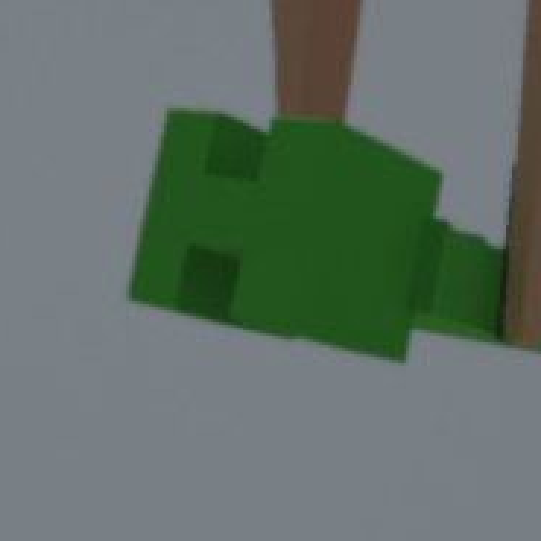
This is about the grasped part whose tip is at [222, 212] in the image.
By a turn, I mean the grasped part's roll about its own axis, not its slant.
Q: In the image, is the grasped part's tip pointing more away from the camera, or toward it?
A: toward
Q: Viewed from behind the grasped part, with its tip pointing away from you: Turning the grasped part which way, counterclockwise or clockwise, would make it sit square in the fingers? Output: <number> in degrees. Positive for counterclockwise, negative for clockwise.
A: -6
